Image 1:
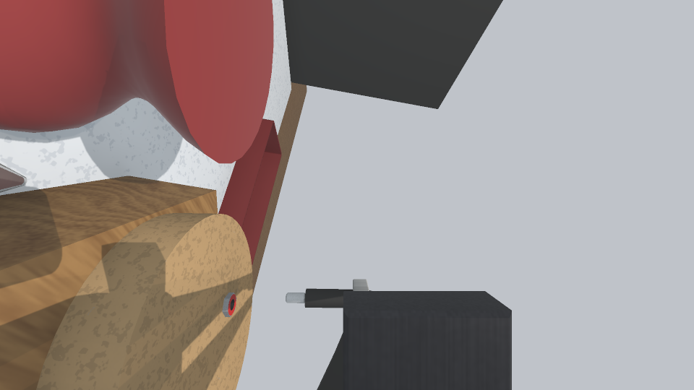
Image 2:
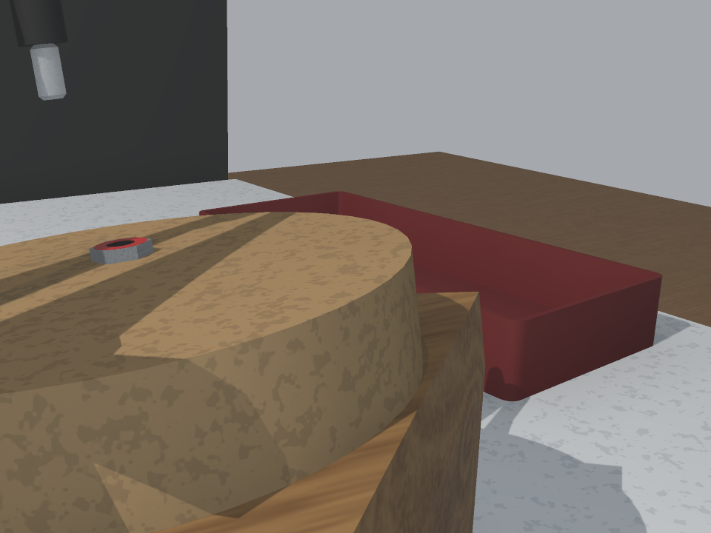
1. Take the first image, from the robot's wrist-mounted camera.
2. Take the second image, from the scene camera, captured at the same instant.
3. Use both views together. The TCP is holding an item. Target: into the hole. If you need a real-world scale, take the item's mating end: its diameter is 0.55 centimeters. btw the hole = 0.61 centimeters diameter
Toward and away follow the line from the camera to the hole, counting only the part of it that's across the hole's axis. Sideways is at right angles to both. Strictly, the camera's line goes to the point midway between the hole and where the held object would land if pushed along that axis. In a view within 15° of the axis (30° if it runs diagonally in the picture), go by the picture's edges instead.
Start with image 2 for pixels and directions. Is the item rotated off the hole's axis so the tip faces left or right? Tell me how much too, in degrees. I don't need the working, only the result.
0°
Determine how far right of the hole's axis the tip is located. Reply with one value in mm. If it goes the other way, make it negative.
-8.1
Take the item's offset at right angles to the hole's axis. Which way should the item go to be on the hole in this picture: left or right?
right
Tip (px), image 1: (286, 297)
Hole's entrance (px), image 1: (232, 304)
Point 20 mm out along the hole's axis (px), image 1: (267, 305)
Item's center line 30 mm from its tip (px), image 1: (339, 298)
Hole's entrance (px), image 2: (120, 243)
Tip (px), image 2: (53, 99)
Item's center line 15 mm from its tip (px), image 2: (39, 23)
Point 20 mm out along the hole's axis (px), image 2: (104, 151)
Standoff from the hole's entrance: 31.8 mm
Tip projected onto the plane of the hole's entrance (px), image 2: (81, 249)
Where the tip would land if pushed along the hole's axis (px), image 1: (228, 296)
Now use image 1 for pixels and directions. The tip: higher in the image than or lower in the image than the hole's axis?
Higher
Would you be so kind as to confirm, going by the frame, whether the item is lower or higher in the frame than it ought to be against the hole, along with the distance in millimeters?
Higher, 4.0 mm
